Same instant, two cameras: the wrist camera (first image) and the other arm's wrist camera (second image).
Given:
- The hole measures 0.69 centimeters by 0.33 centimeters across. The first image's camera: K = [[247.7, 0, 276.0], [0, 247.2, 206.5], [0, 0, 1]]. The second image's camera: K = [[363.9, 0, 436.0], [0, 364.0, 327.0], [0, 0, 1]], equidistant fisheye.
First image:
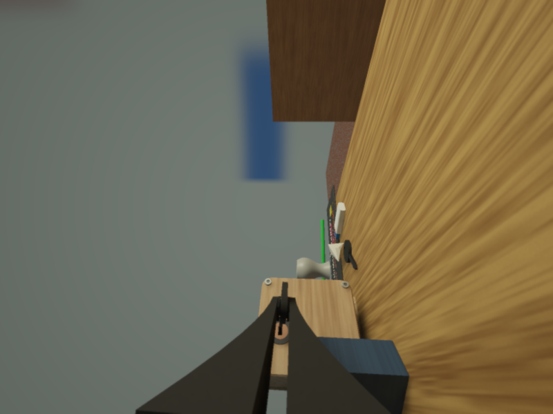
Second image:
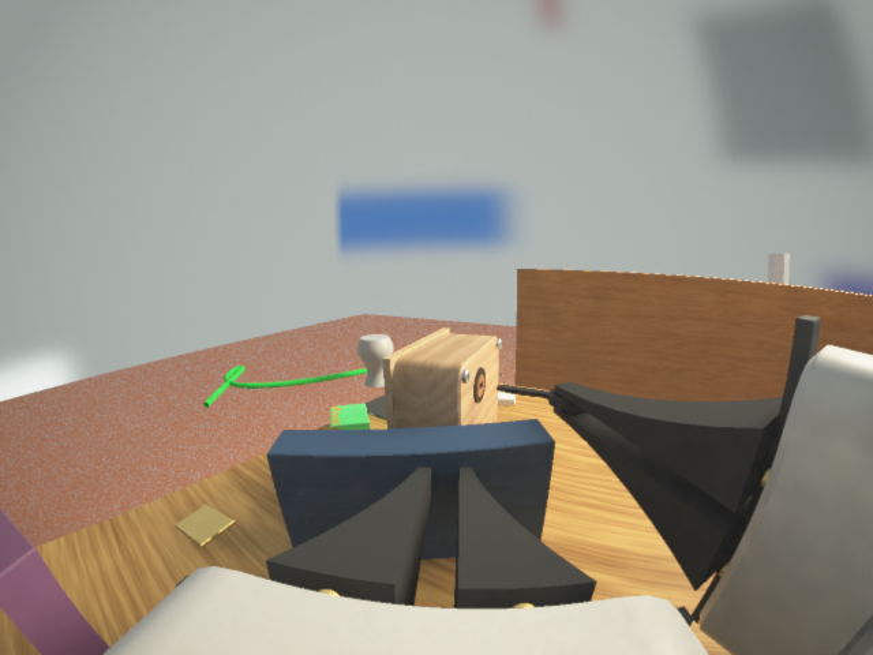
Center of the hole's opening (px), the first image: (280, 330)
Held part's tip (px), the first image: (280, 325)
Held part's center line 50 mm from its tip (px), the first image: (284, 294)
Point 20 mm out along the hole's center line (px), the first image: (279, 320)
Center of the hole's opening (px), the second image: (481, 385)
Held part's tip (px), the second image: (497, 387)
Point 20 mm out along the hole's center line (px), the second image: (518, 389)
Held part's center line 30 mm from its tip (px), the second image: (553, 396)
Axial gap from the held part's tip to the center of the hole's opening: 8.7 mm
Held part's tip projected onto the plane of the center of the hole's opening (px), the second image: (481, 386)
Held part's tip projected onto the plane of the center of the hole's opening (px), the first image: (280, 330)
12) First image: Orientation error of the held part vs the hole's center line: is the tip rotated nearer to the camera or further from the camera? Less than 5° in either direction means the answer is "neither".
neither
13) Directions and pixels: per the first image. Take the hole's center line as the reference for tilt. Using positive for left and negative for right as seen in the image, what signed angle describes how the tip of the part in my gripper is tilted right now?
4°
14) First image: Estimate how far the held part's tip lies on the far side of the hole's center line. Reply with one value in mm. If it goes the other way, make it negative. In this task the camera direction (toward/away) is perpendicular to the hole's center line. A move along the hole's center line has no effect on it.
0.3
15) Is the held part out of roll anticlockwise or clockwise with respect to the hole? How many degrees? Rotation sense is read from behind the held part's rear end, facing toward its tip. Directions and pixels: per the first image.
Hard to tell from this view: probably between 12° clockwise and 18° anticlockwise. I'd look again from closer, or from another side.
